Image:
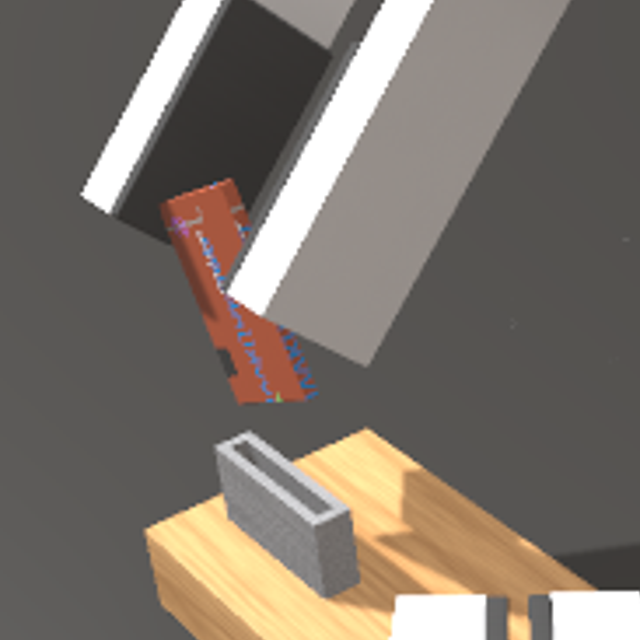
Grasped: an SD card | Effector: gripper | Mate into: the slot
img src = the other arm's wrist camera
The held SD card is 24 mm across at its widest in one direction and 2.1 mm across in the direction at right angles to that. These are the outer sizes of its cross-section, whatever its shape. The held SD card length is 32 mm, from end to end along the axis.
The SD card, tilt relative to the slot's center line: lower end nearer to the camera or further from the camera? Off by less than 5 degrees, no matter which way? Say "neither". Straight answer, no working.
Nearer

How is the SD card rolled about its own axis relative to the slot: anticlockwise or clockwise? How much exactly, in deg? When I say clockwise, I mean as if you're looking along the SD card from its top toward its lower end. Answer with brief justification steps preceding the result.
Across its lower end, its midline runs from (271, 402) to (283, 397)
Matched to the slot, that would run from (271, 402) to (283, 397)
So it's rolled about 0°
So: 0 degrees
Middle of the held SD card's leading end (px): (277, 400)
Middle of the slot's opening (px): (280, 476)
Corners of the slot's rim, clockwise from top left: (230, 446), (246, 440), (333, 508), (317, 515)
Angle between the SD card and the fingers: 50 degrees
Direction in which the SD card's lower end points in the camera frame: [0.34, 0.91, 0.25]
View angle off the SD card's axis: 82 degrees
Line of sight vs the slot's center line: 56 degrees
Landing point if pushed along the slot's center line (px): (288, 473)
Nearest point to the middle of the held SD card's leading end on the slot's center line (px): (268, 403)
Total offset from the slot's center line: 1.4 mm
